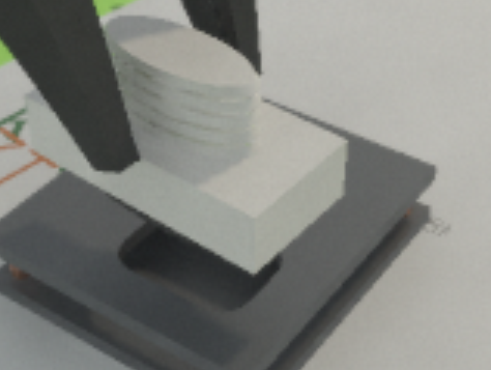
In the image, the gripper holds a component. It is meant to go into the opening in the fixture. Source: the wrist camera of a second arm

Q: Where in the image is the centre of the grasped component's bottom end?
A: (186, 220)
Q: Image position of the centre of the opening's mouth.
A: (199, 255)
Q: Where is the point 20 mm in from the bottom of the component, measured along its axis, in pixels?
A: (182, 144)
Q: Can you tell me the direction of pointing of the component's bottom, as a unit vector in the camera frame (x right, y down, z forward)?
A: [-0.01, 0.76, 0.65]
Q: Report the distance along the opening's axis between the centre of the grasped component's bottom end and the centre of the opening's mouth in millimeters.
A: 12 mm
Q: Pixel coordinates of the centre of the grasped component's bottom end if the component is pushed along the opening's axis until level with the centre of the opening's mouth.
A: (189, 260)
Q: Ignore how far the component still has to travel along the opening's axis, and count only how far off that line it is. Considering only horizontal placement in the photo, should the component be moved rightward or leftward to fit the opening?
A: It should be moved rightward.
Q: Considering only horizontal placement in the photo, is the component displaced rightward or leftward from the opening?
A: It's displaced leftward.
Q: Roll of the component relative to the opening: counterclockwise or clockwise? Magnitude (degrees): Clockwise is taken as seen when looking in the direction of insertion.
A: 3° clockwise
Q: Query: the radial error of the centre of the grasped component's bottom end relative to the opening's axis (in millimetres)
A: 3
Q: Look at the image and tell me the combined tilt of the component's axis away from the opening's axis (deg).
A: 1
